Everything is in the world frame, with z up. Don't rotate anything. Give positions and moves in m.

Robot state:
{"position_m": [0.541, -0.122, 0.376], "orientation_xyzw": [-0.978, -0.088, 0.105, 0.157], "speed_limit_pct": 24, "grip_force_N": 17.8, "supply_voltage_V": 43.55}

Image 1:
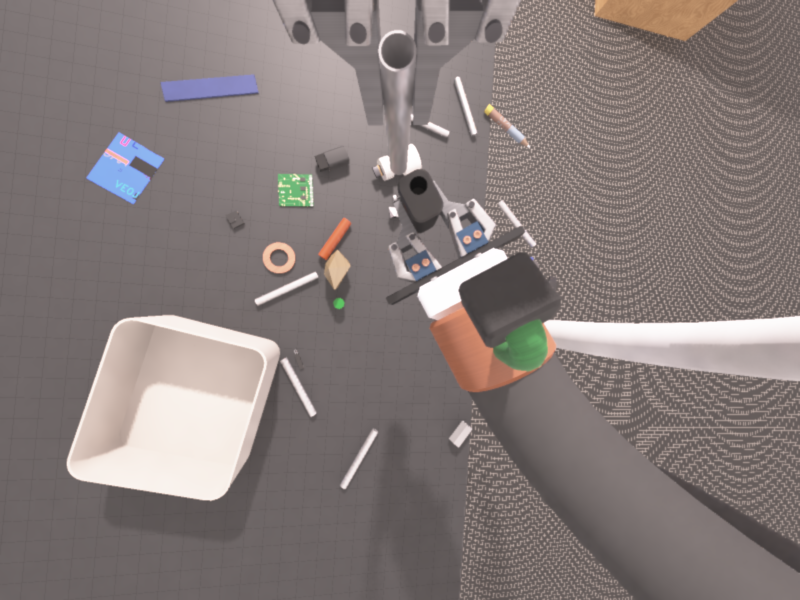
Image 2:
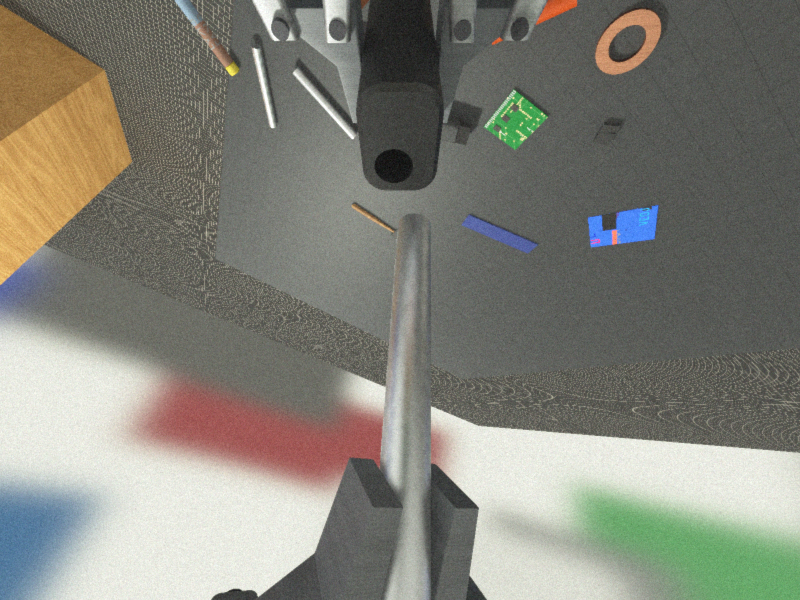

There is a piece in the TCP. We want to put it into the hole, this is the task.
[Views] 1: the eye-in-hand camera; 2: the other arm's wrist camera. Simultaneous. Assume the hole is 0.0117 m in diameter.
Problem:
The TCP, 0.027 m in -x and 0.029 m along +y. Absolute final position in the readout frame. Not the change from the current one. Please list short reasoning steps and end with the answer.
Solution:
Now at [0.541, -0.122, 0.376]
Move by [-0.027, 0.029, 0.000]
x: 0.541 - 0.027 = 0.514
y: -0.122 + 0.029 = -0.093
z: 0.376 + 0.000 = 0.376
Final answer: [0.514, -0.093, 0.376]
